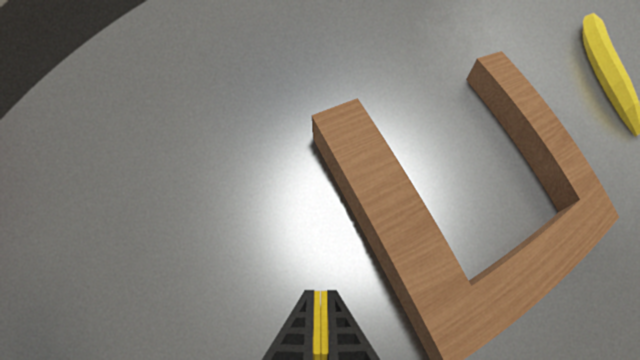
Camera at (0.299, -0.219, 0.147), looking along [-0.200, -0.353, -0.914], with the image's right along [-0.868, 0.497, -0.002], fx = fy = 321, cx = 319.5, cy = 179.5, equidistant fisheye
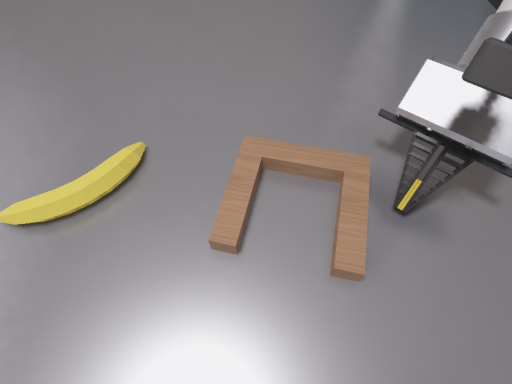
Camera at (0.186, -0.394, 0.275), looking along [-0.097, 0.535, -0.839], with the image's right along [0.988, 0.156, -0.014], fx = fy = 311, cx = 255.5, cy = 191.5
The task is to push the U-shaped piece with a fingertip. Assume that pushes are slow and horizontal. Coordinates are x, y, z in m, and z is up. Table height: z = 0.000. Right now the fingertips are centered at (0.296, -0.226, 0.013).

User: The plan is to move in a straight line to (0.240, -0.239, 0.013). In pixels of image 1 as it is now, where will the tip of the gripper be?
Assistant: (413, 205)

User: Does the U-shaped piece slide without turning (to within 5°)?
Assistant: No
